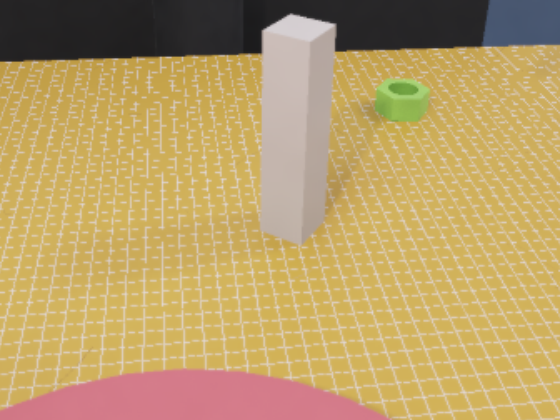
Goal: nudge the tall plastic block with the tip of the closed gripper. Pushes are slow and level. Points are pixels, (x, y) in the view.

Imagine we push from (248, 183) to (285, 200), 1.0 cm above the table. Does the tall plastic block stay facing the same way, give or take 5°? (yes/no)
no
